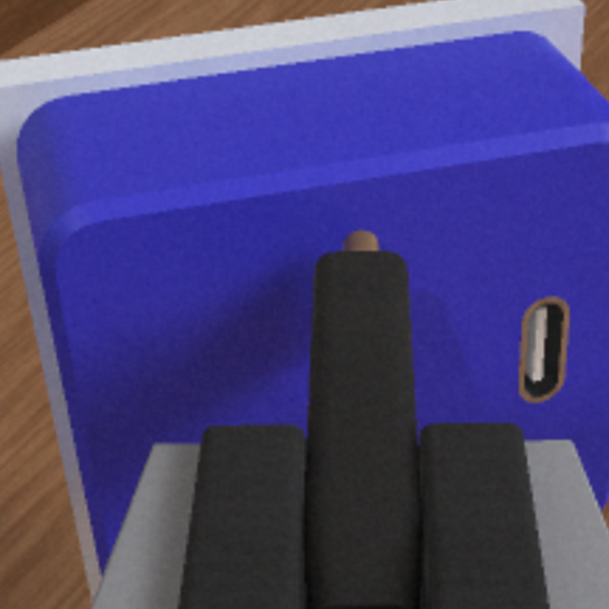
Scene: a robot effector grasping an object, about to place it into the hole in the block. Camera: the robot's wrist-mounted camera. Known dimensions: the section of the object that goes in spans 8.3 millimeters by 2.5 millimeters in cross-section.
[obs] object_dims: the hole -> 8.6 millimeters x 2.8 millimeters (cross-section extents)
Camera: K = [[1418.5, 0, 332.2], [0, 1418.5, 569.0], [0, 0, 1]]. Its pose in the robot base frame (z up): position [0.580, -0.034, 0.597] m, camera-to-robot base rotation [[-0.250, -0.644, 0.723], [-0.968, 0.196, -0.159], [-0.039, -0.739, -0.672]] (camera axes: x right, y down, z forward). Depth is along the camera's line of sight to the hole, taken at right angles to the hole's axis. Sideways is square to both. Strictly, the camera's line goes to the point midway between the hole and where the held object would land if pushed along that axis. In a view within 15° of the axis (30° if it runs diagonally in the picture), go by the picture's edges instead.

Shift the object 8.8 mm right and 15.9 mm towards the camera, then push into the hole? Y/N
No. That move goes the wrong way. Swing the object's back end 13° right and 8° away from the camera, pivoting on its tip. Shift the object 8.8 mm right and 15.9 mm away from the camera. Then push it straight in.

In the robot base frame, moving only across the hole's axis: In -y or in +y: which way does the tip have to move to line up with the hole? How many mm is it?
15.0 mm -y

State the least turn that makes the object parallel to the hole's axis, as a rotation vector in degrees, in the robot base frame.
[0, -1, 15]

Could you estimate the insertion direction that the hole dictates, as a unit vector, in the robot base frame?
[1.00, 0.00, 0.00]

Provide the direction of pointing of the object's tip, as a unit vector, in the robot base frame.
[0.97, -0.26, -0.02]

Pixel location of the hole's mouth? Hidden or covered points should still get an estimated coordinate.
(543, 350)

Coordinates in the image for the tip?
(360, 282)

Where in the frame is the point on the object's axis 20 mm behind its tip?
(362, 452)

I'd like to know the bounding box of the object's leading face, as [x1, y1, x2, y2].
[342, 229, 378, 332]

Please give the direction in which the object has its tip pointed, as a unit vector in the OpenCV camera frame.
[0.01, -0.66, 0.75]

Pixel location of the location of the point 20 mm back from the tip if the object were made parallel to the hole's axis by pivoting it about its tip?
(449, 448)

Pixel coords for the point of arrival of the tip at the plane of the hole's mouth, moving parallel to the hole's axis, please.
(352, 267)
